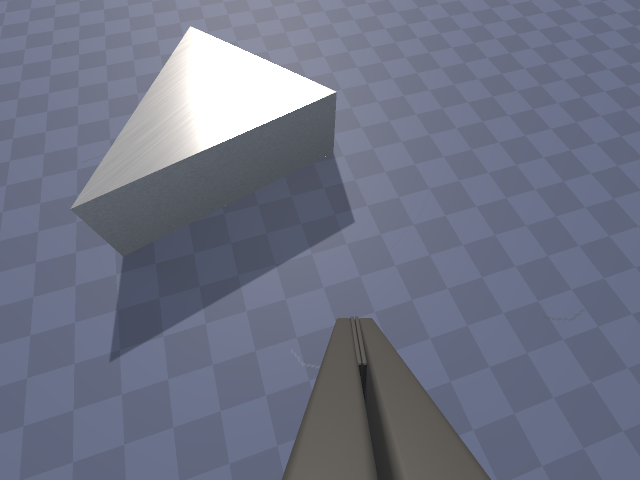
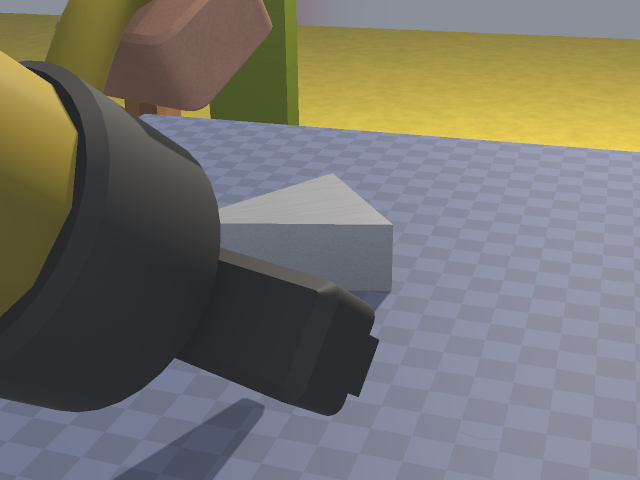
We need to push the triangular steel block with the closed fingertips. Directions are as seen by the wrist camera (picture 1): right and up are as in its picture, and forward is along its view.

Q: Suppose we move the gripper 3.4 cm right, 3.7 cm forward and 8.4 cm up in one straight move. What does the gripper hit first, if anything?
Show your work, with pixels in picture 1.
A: Path of the gripper's tip: (353, 334) to (435, 78)
Height above the table: 1.4 cm to 2.2 cm
Nothing is in the way.
Answer: Nothing
